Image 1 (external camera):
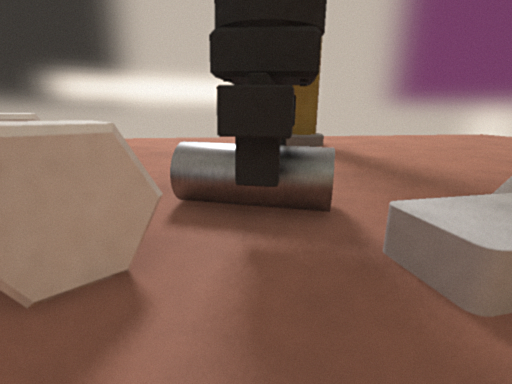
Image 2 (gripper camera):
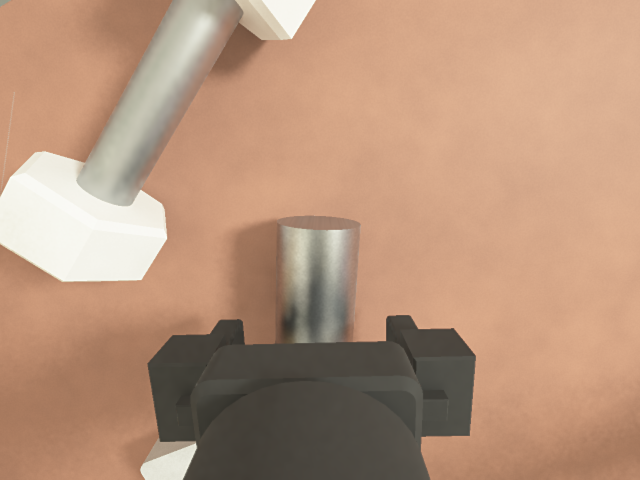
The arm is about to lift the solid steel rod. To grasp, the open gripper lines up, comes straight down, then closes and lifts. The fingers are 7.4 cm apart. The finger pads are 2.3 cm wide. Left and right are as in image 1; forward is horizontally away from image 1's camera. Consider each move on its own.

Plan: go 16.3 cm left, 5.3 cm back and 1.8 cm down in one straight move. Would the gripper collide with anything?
Yes.

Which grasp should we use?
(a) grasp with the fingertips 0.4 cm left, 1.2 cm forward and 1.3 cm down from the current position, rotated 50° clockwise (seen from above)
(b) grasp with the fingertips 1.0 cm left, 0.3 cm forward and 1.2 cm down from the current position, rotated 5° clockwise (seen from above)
(b)

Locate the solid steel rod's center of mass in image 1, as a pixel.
[254, 175]

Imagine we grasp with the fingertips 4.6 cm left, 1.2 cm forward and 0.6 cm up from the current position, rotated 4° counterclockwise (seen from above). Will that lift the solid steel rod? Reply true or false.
false

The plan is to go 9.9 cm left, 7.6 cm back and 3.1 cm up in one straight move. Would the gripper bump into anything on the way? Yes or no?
Yes

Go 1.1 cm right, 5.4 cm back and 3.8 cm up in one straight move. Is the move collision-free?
Yes

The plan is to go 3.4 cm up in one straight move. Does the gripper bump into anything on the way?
No

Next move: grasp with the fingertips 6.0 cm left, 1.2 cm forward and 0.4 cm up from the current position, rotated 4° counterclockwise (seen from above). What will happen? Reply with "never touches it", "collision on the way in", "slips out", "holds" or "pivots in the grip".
slips out

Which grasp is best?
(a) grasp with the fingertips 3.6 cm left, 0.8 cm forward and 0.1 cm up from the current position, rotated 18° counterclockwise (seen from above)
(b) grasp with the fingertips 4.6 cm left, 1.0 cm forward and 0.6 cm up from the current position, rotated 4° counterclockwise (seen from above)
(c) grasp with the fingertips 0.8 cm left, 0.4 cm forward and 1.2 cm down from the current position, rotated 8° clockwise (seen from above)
(c)
